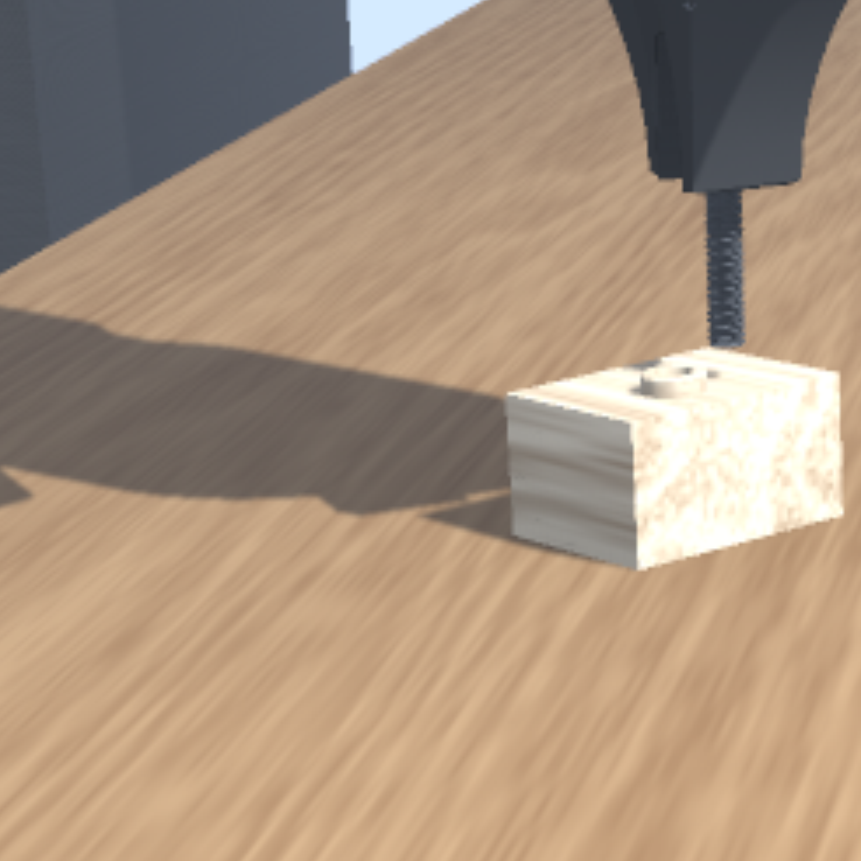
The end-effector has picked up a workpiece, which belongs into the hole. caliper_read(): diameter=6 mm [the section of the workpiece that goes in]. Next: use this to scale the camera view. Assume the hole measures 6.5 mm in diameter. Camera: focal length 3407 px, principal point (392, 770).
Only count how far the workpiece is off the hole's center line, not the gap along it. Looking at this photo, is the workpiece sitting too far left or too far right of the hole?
It's sitting too far right.
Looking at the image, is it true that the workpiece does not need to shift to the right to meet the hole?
Yes
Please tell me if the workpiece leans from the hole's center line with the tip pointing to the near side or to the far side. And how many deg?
Far side, 2 deg
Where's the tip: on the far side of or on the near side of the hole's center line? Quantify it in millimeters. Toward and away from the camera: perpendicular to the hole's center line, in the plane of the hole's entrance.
Can't tell exactly from this view: somewhere between 2.0 mm to the near side and 9.0 mm to the far side. I'd look again from closer, or from another side.
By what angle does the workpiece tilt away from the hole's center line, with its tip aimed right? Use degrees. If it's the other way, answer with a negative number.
-1
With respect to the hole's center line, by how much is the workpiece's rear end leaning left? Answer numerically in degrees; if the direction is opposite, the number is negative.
-1
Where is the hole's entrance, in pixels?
(672, 371)
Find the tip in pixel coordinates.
(726, 344)
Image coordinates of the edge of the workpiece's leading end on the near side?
(726, 348)
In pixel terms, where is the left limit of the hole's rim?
(651, 372)
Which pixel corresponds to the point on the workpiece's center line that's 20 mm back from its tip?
(723, 216)
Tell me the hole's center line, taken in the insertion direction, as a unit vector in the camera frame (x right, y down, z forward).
[0.07, 0.94, 0.32]
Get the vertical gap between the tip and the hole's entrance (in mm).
2.4 mm
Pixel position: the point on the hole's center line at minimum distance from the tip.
(672, 356)
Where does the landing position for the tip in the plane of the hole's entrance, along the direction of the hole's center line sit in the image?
(727, 359)
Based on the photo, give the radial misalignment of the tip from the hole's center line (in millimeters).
10.9 mm
